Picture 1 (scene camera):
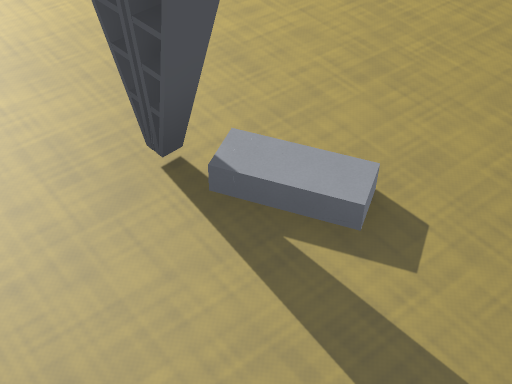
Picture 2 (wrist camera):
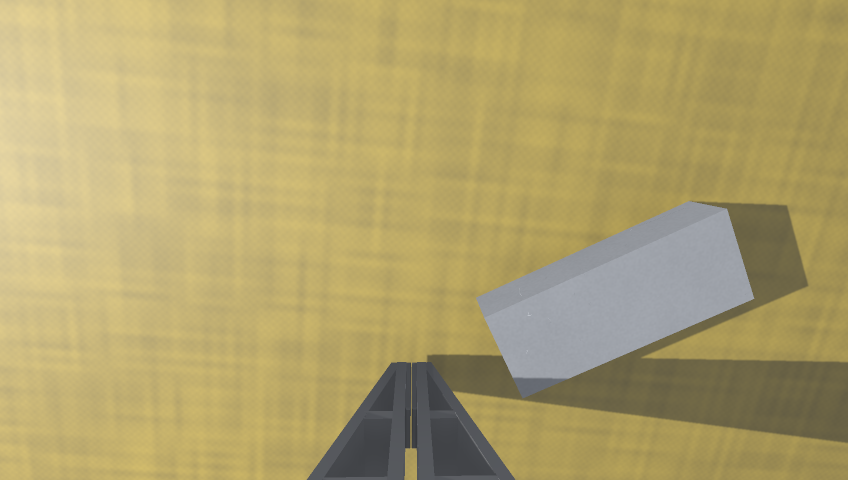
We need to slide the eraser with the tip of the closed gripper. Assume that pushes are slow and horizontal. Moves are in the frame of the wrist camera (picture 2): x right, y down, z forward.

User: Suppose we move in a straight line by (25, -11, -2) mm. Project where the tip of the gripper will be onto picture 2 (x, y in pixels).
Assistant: (509, 337)

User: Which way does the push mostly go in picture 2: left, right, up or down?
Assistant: right

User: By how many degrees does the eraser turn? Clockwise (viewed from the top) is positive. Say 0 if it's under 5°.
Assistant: 0
